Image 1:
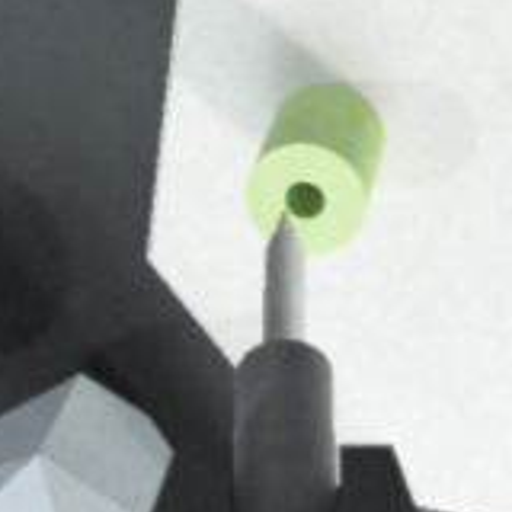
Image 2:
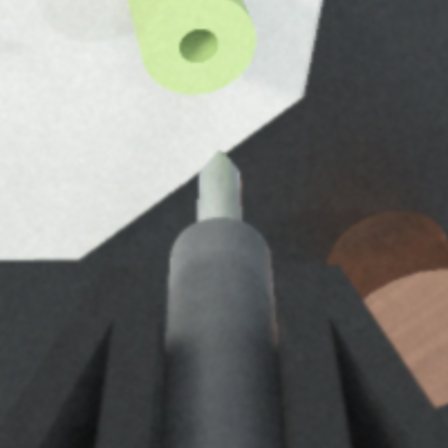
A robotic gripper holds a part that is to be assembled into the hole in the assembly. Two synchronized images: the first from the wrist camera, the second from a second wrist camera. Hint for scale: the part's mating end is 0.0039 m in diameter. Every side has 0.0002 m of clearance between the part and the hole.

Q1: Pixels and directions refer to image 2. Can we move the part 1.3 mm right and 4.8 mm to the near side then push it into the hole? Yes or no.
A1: No. Tilt the part's rear end 6.8° right and 13.7° to the far side, pivoting on its tip. Then make that move, and guide it straight in.
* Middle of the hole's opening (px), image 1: (304, 200)
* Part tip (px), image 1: (284, 213)
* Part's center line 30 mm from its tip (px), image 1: (284, 442)
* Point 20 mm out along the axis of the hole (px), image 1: (268, 299)
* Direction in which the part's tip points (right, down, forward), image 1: [0.00, -0.74, 0.68]
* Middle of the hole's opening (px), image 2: (198, 46)
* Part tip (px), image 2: (219, 152)
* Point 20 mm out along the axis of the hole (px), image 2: (235, 158)
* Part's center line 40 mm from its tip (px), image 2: (222, 388)
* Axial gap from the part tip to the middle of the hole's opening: 12.3 mm
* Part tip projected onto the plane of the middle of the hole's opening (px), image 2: (198, 85)
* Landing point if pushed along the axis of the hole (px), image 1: (306, 155)
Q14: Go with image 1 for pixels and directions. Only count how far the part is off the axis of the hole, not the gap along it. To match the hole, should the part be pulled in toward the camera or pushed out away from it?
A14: Pushed out
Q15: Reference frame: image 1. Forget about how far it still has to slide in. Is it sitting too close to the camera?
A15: Yes
